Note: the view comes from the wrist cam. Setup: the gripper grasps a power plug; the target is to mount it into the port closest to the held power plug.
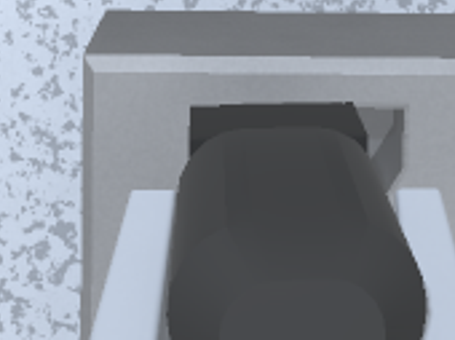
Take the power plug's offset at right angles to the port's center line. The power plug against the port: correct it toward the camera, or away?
away
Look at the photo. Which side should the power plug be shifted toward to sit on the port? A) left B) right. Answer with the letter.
B
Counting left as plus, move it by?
-7.6 mm
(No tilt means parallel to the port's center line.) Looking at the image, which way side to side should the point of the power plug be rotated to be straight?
Right
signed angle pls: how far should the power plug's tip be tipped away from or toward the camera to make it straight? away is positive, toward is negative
-7°
